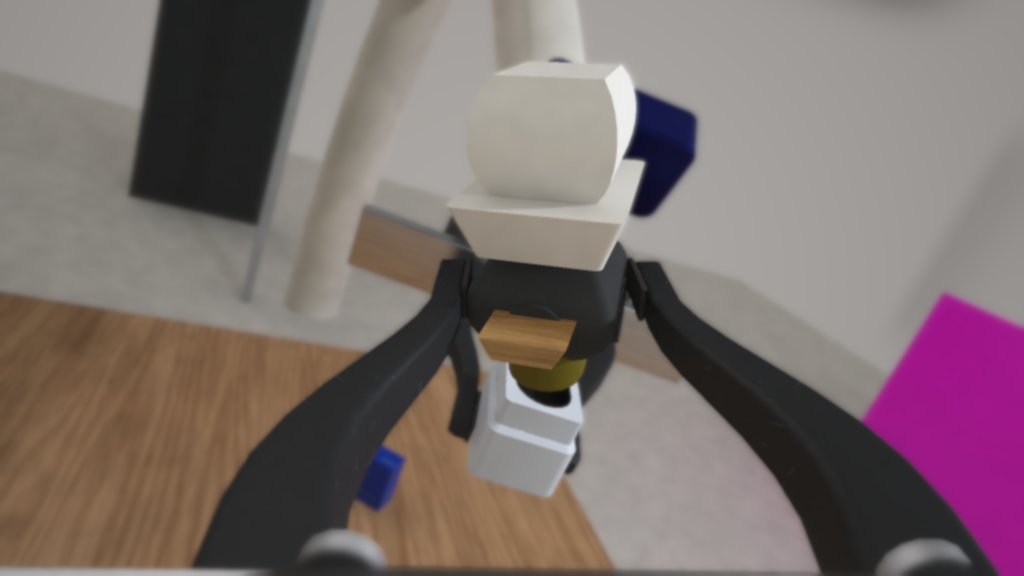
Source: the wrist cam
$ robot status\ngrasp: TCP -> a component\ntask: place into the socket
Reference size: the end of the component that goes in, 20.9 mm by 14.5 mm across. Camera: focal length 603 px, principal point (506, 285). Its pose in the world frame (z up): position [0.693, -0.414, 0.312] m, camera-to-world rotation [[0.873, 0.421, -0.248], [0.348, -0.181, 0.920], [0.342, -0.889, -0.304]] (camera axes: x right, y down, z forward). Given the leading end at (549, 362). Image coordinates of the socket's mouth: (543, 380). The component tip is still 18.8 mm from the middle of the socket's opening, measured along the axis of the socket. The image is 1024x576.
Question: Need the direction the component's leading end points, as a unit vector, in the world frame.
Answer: [0.27, 0.23, -0.94]

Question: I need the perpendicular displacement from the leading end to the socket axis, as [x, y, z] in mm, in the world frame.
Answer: [-2.4, 24.2, 2.5]

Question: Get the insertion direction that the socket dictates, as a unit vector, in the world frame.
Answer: [-0.05, 0.10, -0.99]

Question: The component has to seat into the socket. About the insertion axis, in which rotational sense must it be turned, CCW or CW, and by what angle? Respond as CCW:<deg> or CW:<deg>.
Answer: CCW:15

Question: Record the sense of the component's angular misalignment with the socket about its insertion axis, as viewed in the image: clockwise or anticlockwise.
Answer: clockwise

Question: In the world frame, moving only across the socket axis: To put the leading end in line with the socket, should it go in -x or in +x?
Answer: -x

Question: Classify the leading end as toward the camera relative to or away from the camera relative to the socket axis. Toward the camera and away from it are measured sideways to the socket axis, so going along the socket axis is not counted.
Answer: toward

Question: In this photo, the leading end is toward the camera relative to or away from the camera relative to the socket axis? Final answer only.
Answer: toward

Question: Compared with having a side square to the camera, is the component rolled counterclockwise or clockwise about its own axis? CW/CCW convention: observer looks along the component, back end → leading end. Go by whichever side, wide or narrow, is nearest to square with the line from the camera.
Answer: clockwise

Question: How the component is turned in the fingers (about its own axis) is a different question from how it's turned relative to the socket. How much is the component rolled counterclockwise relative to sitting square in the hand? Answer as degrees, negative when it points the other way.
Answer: -15

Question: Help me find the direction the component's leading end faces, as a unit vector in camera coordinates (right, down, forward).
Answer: [-0.01, 0.90, 0.43]

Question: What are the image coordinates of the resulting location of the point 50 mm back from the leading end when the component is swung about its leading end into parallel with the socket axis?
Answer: (664, 123)

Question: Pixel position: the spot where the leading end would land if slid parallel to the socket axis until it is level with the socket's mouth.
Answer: (515, 432)
